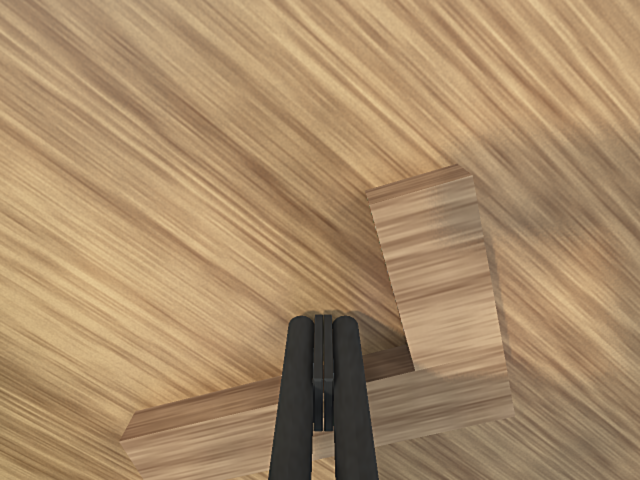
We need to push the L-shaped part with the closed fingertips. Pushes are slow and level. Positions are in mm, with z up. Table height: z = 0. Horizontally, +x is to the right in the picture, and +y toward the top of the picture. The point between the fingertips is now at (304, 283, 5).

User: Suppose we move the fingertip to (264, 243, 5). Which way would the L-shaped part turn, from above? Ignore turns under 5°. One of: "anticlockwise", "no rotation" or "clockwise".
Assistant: anticlockwise
